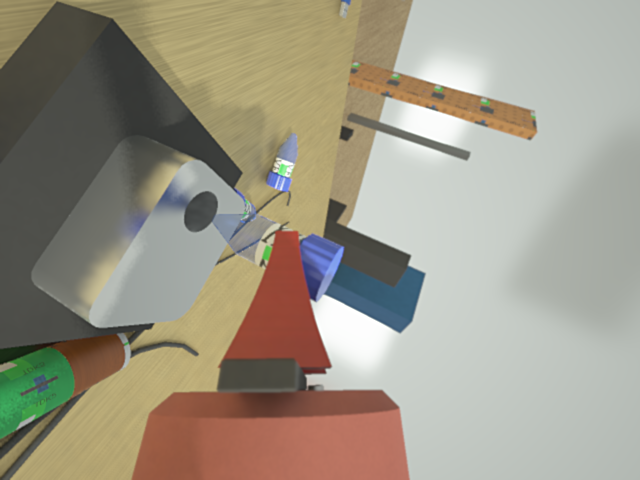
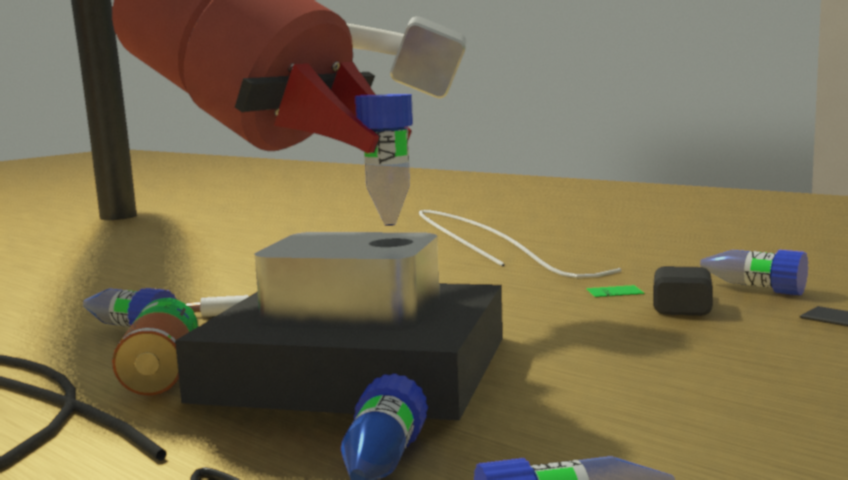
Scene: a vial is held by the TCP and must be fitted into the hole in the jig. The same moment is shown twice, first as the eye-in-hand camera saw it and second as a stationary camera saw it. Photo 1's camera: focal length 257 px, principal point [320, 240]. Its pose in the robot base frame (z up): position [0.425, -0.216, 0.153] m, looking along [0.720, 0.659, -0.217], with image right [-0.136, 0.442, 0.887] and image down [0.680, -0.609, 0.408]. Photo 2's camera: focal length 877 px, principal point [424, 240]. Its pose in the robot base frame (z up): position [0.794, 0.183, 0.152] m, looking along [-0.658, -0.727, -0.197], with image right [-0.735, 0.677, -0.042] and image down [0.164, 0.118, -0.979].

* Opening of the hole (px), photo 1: [202, 212]
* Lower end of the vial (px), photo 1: [216, 218]
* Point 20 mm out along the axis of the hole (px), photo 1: [234, 227]
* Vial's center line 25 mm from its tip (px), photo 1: [257, 239]
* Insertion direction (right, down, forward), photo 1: [-0.89, -0.41, 0.22]
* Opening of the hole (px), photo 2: [390, 242]
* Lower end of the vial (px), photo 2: [390, 225]
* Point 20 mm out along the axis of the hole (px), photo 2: [388, 203]
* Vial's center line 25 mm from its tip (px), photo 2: [387, 175]
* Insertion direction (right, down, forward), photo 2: [0.04, 0.98, 0.20]
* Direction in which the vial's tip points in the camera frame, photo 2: [0.04, 0.98, 0.20]
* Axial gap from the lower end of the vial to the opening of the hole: 9.0 mm
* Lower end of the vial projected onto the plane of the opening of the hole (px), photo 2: [390, 242]
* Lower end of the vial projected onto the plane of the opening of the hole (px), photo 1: [202, 212]
